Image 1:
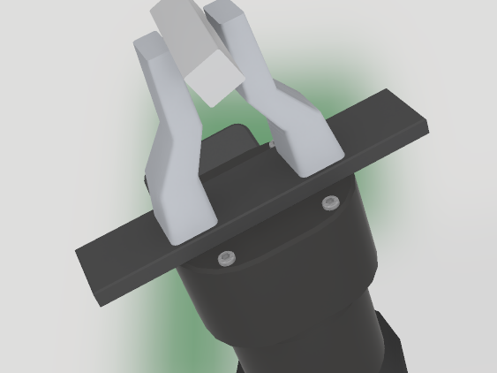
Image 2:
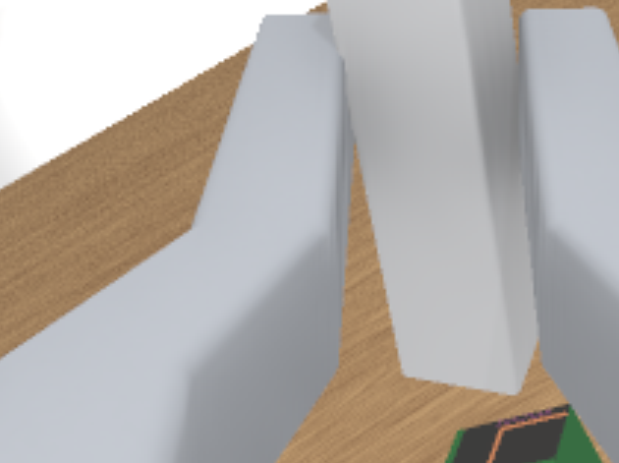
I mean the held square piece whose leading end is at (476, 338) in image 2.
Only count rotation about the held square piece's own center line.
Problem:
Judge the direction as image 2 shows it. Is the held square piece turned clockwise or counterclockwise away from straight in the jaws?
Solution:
Clockwise
